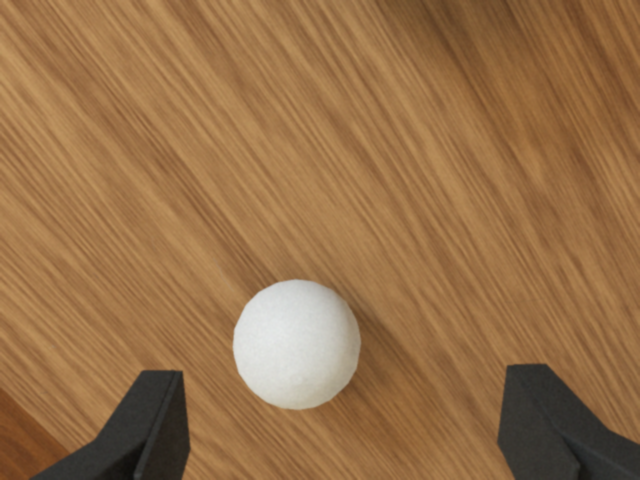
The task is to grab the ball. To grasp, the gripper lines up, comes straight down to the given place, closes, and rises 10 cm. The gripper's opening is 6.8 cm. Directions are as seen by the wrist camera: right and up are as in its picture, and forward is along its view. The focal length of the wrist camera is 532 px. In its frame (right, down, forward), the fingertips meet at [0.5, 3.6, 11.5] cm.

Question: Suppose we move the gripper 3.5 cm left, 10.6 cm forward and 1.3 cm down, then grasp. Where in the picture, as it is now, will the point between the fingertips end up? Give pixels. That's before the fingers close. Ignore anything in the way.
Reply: [249, 358]

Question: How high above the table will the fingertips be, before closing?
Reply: 4.5 cm

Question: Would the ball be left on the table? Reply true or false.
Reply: true

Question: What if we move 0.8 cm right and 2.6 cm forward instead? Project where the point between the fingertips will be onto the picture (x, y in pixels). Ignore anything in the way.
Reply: [369, 376]

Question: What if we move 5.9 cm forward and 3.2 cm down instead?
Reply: [336, 450]

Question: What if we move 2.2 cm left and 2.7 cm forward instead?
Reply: [258, 375]

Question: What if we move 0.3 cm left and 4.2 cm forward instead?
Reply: [329, 362]

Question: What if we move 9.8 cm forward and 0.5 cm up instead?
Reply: [334, 316]

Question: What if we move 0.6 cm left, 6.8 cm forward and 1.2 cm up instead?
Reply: [317, 310]

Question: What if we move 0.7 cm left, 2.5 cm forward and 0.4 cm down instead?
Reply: [312, 393]
